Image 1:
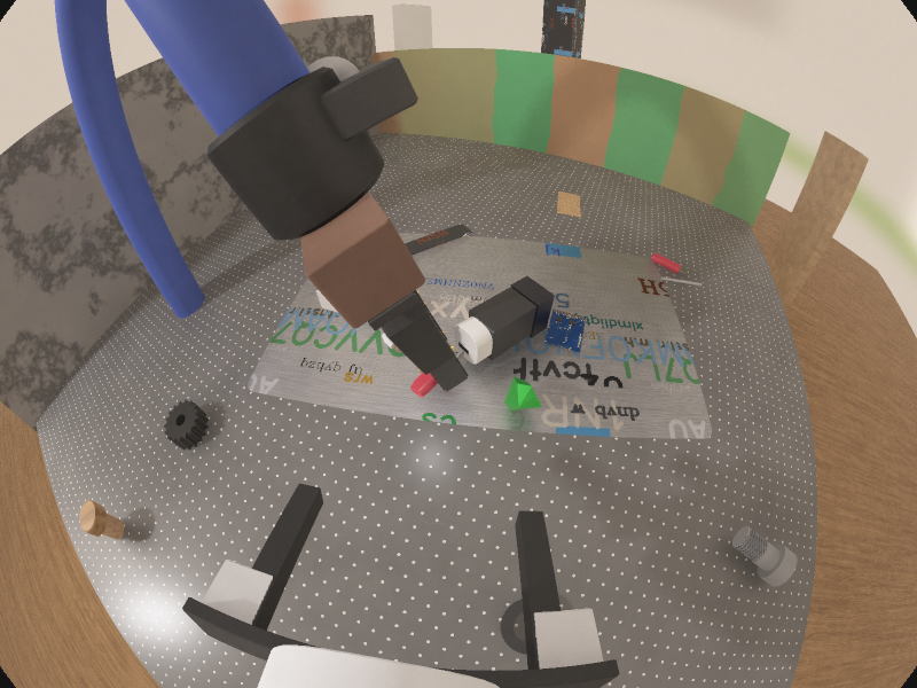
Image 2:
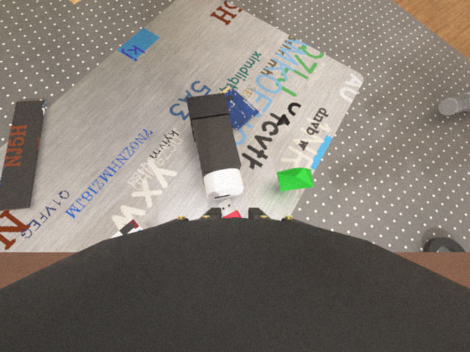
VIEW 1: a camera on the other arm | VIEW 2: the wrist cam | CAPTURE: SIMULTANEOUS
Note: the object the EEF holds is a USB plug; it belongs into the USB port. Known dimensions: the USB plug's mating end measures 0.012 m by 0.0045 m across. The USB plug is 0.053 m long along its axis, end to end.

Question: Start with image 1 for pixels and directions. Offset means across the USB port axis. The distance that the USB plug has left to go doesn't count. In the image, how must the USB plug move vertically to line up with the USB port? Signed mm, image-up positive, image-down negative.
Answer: -1.6 mm

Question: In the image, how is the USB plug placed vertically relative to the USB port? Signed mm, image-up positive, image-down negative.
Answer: +1.6 mm

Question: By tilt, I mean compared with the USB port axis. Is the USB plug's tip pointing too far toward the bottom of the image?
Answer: No

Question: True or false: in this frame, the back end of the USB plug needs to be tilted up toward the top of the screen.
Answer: True

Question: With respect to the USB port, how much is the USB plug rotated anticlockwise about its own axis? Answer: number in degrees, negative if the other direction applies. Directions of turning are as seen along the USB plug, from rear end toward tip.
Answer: +5

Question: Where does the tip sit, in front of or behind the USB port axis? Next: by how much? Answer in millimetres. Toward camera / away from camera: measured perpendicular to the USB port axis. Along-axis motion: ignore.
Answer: in front, 2.4 mm

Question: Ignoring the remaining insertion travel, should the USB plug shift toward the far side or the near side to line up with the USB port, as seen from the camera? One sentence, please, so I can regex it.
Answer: It should shift toward the far side.

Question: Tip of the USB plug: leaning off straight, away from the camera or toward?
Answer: Away
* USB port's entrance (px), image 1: (463, 348)
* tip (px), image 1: (458, 348)
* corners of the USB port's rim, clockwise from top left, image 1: (458, 341), (468, 350), (468, 354), (458, 345)
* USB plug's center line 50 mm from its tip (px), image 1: (418, 389)
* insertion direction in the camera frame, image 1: [0.79, -0.48, 0.39]
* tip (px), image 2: (223, 201)
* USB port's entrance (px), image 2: (222, 196)
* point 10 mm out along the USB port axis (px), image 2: (224, 207)
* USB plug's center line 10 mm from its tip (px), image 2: (228, 212)
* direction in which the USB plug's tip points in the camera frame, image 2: [-0.46, -0.85, 0.25]
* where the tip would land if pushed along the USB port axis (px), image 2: (222, 195)
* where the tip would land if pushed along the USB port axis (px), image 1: (463, 345)
